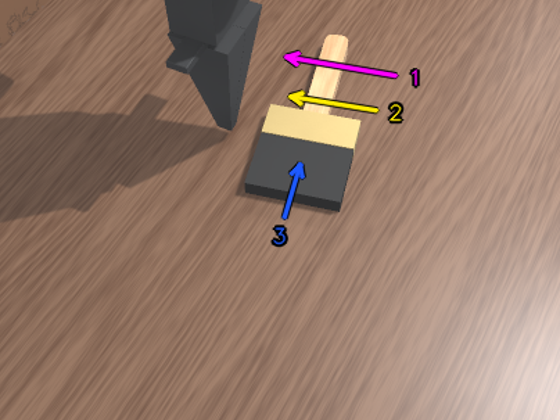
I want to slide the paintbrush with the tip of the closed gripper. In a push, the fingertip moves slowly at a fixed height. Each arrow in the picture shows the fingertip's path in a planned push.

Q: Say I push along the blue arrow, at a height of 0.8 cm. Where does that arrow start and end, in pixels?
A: From (284, 217) to (300, 164)

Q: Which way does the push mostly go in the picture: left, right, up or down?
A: up

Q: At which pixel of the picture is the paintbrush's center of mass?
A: (311, 130)

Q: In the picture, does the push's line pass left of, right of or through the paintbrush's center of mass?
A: Through it

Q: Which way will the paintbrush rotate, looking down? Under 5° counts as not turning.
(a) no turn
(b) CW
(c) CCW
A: a
